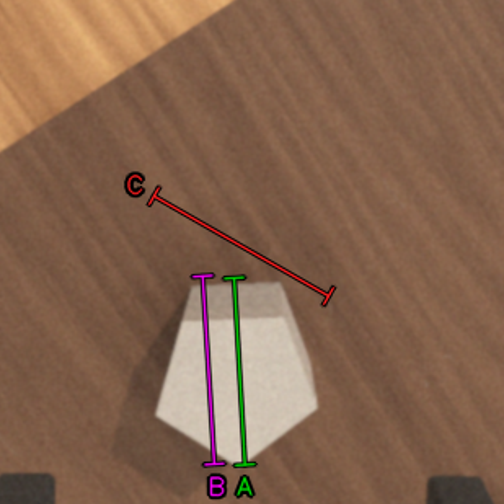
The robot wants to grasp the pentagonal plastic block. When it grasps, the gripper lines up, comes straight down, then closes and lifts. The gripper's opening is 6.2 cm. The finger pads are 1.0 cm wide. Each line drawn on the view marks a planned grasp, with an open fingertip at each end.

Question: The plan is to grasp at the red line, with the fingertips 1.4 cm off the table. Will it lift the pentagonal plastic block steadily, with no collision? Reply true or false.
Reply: false
